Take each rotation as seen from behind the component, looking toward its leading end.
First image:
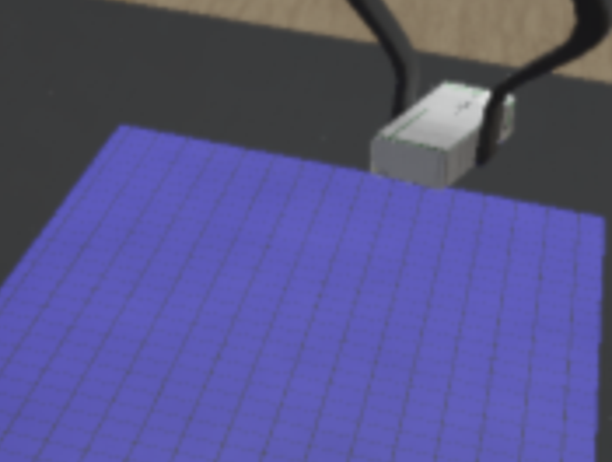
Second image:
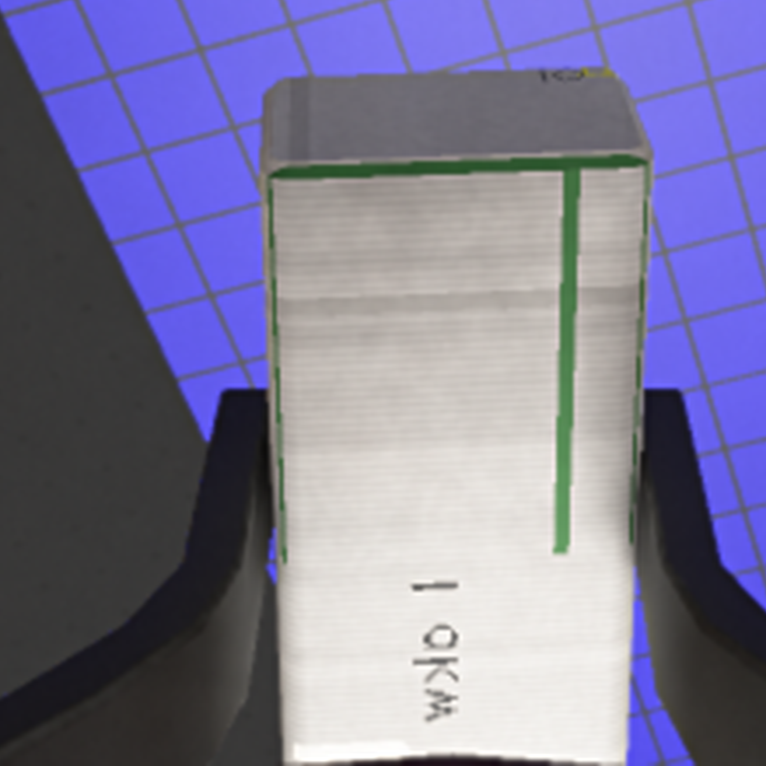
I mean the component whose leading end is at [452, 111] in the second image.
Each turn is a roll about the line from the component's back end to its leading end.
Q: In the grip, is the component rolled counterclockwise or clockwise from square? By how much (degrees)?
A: 4 degrees clockwise

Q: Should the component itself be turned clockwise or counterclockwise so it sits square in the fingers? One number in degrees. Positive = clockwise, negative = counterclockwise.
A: -4
